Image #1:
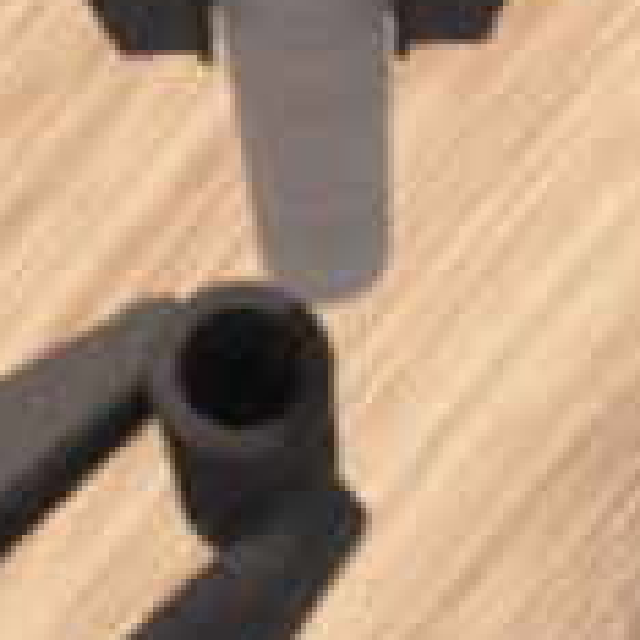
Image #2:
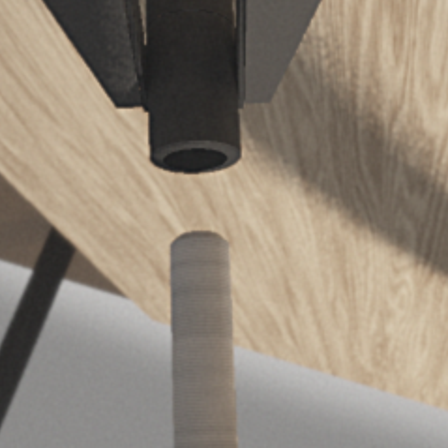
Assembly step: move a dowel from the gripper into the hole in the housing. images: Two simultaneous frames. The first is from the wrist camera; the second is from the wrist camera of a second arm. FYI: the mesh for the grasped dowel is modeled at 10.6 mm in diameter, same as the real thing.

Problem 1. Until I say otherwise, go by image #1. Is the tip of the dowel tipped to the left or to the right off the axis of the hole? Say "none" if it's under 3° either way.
none

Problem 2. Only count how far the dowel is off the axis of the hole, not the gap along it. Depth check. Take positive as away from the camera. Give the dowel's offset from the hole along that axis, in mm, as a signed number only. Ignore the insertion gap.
+5.3

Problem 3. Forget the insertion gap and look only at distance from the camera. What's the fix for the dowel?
Move it toward the camera.

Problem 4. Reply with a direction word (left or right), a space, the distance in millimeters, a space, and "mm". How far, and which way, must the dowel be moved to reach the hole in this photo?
left 7.6 mm

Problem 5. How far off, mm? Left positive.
-7.6 mm

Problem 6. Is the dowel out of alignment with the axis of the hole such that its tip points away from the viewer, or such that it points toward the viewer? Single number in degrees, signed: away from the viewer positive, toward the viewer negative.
1.3

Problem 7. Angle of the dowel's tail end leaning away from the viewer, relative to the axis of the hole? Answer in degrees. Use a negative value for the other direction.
-1.3
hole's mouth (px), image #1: [241, 367]
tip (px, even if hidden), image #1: [325, 248]
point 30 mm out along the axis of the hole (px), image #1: [220, 225]
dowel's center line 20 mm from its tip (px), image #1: [316, 147]
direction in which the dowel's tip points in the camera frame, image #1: [-0.01, 0.24, 0.97]
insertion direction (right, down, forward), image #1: [-0.03, 0.26, 0.96]
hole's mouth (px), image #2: [195, 159]
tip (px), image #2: [199, 236]
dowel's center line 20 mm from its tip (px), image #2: [202, 349]
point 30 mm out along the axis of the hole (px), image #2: [202, 337]
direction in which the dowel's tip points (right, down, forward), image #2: [-0.04, -0.96, 0.27]
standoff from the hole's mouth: 10.9 mm
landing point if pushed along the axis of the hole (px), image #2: [196, 177]
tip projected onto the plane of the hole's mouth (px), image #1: [327, 298]

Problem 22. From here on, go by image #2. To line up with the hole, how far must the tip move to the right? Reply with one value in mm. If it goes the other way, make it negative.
-0.1
